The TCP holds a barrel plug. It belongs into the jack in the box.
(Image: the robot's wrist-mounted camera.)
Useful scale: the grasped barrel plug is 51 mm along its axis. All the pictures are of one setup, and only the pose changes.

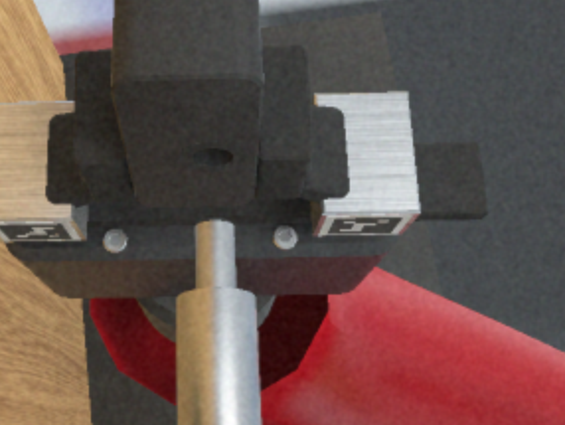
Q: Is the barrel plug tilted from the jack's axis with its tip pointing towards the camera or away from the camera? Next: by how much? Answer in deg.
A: 0°
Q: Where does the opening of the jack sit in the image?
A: (212, 157)
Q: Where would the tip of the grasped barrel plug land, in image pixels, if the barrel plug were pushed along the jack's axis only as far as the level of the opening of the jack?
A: (212, 157)

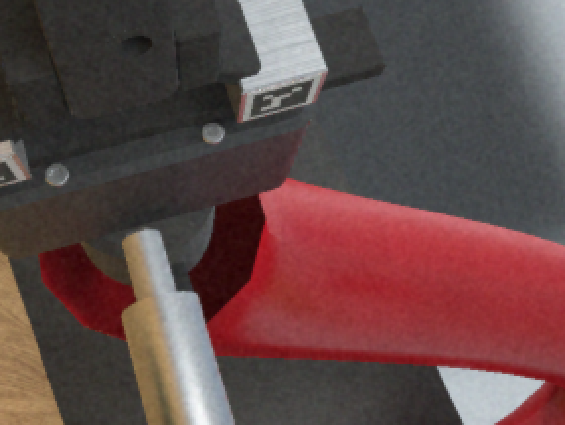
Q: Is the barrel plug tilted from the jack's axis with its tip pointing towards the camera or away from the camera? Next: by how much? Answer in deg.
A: 2° away
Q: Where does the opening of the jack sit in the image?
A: (134, 47)
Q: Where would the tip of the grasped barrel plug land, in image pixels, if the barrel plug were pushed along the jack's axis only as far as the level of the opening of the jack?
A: (92, 57)

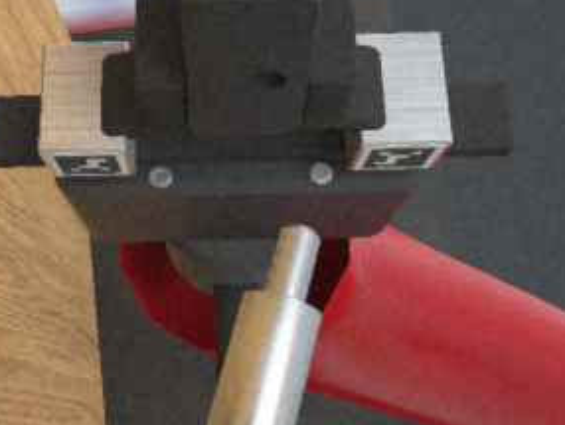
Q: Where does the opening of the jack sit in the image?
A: (266, 81)
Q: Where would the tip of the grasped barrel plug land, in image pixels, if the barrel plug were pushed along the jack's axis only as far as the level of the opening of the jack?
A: (289, 61)

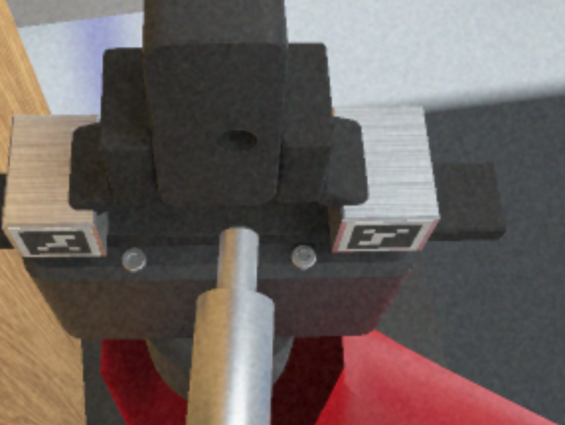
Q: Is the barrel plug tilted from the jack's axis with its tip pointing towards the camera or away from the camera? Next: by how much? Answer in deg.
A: 1° towards
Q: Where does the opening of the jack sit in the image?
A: (237, 141)
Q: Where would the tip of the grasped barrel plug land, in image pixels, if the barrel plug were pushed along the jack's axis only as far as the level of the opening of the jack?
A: (236, 155)

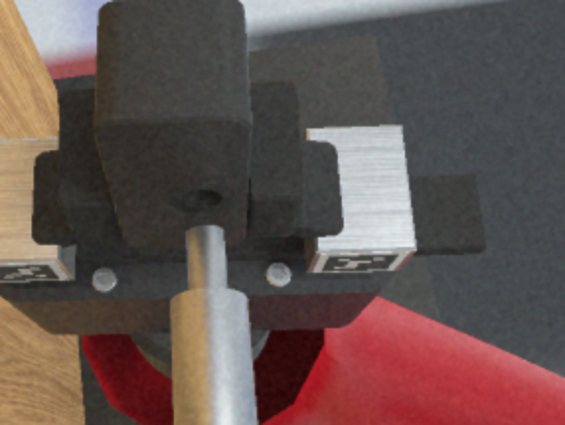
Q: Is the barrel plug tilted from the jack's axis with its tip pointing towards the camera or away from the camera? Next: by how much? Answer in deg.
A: 3° away
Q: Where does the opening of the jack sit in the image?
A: (201, 198)
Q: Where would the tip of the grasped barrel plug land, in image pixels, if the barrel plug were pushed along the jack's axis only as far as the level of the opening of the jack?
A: (203, 208)

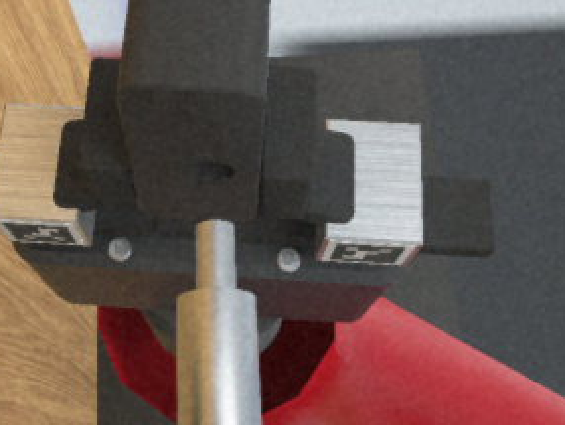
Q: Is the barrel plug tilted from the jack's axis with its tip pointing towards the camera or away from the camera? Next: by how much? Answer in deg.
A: 1° towards
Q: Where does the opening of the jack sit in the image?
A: (214, 171)
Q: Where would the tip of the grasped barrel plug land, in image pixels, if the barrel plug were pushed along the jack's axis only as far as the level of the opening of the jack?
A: (218, 165)

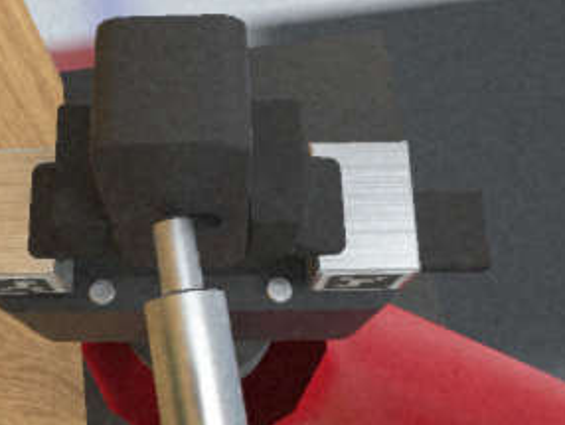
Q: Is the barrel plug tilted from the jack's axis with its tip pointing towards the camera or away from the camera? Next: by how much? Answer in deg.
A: 8° towards
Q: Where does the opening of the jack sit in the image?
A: (200, 220)
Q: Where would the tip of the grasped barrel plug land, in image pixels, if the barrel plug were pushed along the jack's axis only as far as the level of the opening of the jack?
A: (171, 214)

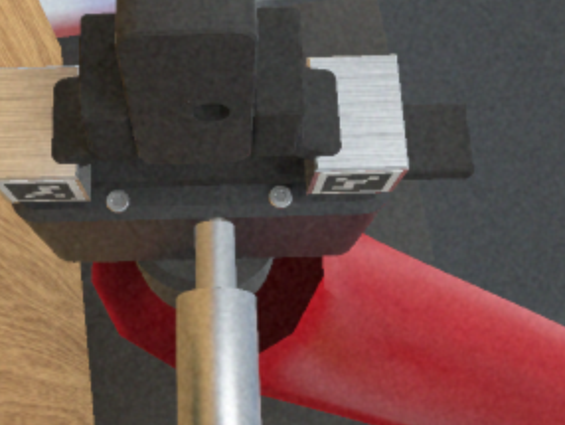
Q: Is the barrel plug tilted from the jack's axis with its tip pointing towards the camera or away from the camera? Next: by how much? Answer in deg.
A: 1° away
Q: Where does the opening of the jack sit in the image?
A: (210, 112)
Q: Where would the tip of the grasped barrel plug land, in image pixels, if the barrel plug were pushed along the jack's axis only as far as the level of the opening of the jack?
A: (210, 100)
